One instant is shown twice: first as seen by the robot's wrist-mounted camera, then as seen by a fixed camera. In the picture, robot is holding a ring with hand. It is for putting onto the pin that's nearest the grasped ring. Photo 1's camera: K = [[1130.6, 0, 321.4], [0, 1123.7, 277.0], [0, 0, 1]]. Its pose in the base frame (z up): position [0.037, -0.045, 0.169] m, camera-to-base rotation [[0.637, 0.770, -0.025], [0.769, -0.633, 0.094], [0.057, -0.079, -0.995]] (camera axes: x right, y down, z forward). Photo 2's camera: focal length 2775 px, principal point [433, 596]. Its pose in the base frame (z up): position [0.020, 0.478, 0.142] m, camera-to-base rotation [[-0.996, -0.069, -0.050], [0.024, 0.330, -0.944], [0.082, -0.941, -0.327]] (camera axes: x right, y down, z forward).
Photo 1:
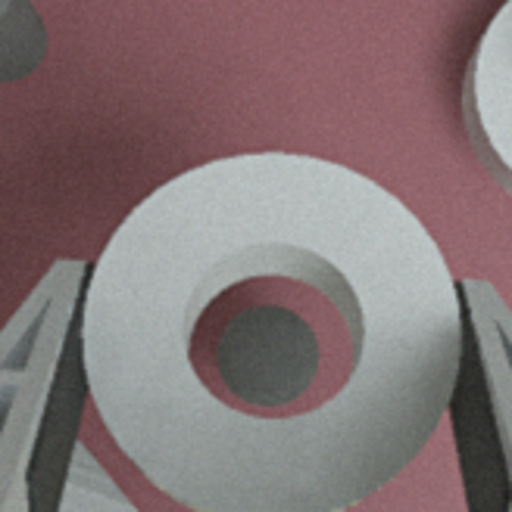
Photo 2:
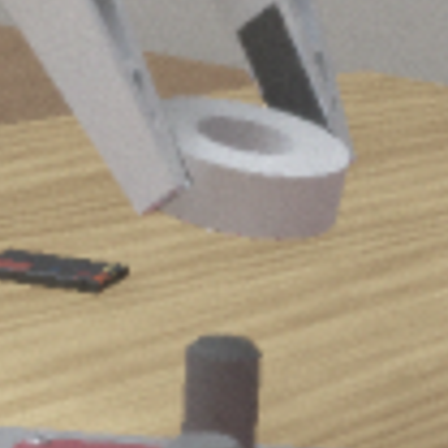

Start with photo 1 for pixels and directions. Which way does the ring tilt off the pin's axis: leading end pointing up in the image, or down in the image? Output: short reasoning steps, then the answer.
Leading end at [270, 353]
10 mm back along its center line: [273, 334]
If it were straight, that would be at [271, 352]
The difference has a component of 17.6 px up in the image
At about 9.24 px/mm, that's 17.6 / 9.24 = 1.9 mm
Its back end leans asin(1.9 / 10) = 11° that way, so its leading end points down in the image
So: Down
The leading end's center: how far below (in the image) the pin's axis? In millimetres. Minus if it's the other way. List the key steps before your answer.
Leading end at [270, 353], pin at [268, 355]
Gap along the axis ≈ 27.6 mm
Pushed straight on, it lands at [268, 355]
Its miss has a component of 0.0 px down in the image
Scale that way ≈ 7.08 px/mm
Offset = 0.0 / 7.08 = 0.0 mm
So: 0.0
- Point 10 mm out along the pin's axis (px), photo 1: [269, 354]
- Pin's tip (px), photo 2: [224, 340]
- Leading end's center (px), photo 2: [232, 199]
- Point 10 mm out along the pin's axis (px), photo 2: [227, 290]
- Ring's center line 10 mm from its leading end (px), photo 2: [242, 149]
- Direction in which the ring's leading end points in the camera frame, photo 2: [-0.22, 0.87, 0.44]
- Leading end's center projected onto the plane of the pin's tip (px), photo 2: [224, 340]
